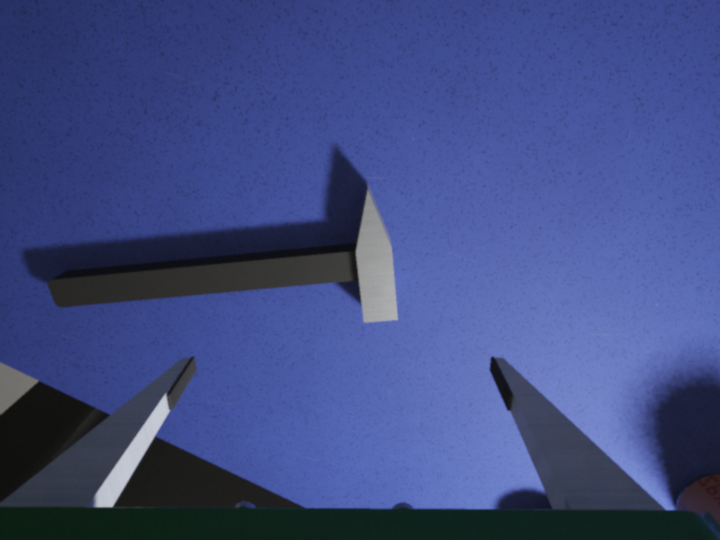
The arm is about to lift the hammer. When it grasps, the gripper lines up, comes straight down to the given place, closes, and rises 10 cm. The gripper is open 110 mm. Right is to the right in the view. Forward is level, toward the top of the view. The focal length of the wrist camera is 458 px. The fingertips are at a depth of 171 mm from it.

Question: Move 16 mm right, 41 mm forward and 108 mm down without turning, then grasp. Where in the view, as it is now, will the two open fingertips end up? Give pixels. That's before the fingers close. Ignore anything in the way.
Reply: (282, 194) and (478, 193)

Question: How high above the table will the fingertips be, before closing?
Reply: 10 mm

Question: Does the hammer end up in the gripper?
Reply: Yes

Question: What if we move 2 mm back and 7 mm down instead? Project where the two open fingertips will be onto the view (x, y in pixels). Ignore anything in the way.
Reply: (202, 357) and (485, 357)

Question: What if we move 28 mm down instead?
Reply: (218, 327) and (473, 327)

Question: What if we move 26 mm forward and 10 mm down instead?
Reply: (196, 289) and (490, 288)

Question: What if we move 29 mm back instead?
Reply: (205, 425) and (482, 426)

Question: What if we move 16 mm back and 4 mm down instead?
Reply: (204, 393) and (483, 393)

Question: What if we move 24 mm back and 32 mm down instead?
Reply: (227, 369) and (467, 369)

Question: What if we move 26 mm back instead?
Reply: (204, 419) and (483, 420)

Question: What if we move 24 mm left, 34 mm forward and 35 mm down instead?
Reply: (158, 247) and (420, 246)
